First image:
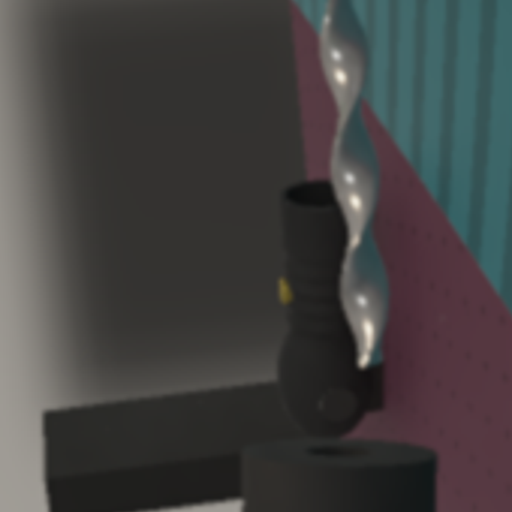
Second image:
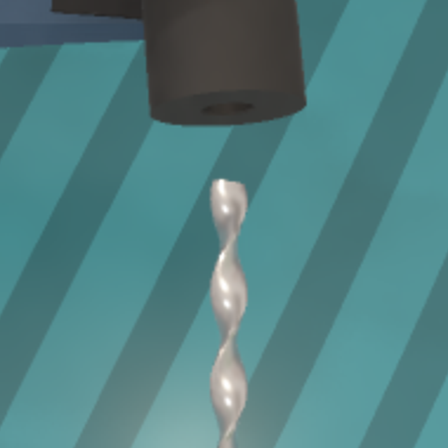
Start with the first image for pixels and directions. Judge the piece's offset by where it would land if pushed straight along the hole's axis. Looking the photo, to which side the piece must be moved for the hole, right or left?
Left

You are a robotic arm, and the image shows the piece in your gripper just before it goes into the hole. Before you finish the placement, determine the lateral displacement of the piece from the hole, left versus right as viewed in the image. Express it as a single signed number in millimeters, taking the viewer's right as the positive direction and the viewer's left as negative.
+3 mm

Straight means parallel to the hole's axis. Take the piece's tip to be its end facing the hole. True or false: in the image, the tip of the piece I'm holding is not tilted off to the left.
True

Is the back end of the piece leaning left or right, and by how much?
Left, 5°

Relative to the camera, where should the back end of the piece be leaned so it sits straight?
Away from the camera

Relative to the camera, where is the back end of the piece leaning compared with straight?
Toward the camera

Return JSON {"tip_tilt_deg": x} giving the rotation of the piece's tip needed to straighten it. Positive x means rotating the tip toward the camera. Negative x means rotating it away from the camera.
{"tip_tilt_deg": 5}
